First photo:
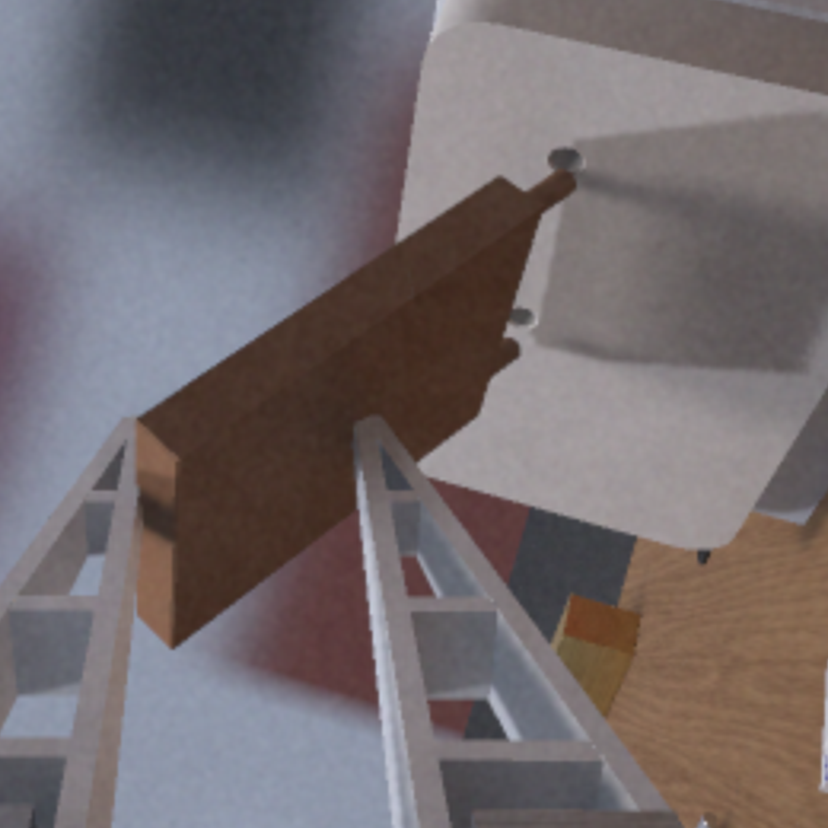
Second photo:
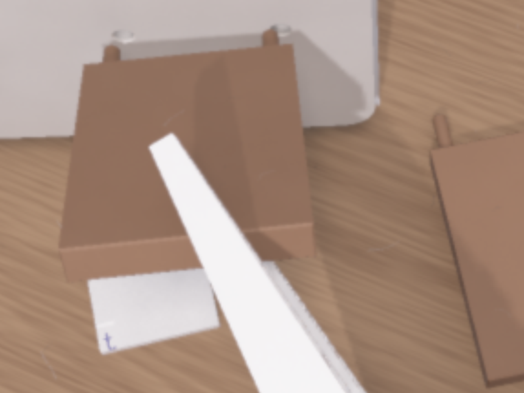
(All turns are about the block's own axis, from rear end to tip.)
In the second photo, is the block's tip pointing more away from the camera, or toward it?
Away

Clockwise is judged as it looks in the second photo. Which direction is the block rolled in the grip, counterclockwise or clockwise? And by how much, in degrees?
Clockwise, 5°

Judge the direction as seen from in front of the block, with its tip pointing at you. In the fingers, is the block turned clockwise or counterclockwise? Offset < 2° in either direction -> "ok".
Counterclockwise
